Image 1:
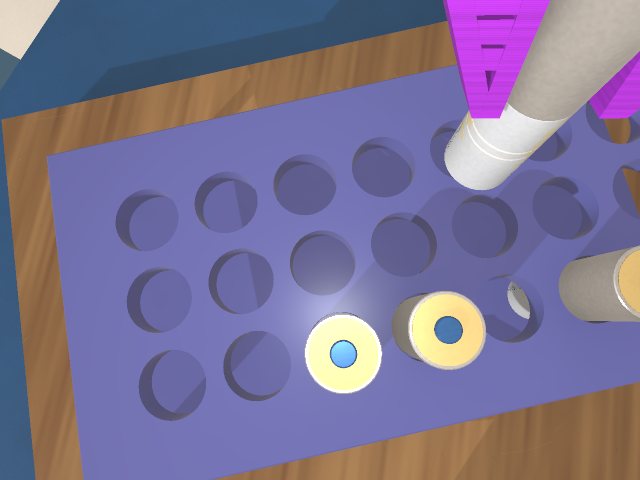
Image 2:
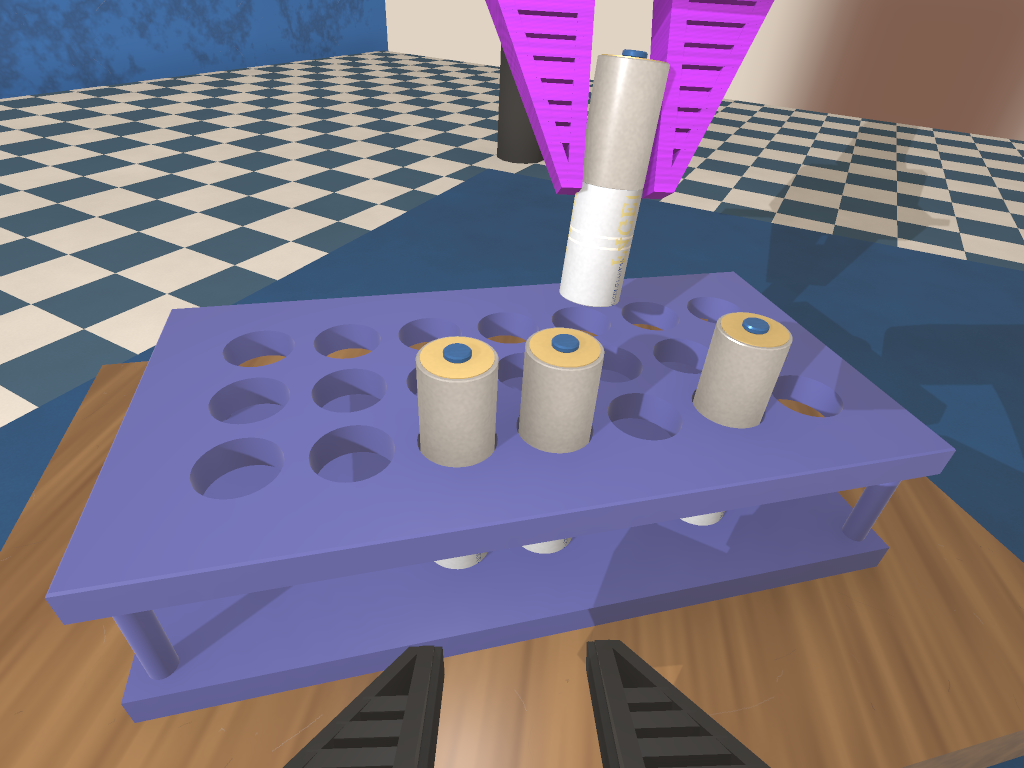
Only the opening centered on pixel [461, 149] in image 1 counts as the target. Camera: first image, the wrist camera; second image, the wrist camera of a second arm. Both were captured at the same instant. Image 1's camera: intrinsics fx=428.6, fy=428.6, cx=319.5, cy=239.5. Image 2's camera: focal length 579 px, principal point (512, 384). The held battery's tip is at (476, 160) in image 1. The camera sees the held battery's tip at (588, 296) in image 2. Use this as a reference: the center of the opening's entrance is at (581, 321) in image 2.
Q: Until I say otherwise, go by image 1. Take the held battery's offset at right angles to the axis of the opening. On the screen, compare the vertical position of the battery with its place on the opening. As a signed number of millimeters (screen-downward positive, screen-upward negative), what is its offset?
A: +7 mm
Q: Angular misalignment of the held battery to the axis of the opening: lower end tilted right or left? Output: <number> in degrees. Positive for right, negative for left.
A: -3.8
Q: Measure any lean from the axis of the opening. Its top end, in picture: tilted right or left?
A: right
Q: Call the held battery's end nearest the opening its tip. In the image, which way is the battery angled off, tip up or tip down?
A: Tip down
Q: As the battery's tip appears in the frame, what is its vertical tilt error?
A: Tip tilted down
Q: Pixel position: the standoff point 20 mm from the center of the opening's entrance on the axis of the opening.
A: (491, 110)
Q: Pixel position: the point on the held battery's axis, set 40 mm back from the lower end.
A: (597, 11)
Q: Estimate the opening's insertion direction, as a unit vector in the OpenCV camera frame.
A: [0.03, 0.17, 0.98]
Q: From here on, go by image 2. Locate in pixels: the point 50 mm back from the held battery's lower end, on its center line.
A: (634, 58)
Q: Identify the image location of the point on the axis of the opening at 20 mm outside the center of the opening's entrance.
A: (591, 248)
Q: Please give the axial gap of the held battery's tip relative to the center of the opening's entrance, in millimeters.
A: 11 mm
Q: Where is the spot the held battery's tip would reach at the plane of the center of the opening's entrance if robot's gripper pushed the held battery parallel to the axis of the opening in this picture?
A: (583, 335)
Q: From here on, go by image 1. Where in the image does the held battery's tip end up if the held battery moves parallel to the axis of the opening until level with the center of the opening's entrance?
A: (462, 176)
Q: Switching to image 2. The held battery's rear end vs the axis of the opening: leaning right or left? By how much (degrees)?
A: right, 2.3°
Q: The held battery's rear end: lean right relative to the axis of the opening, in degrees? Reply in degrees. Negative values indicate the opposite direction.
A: +2.3
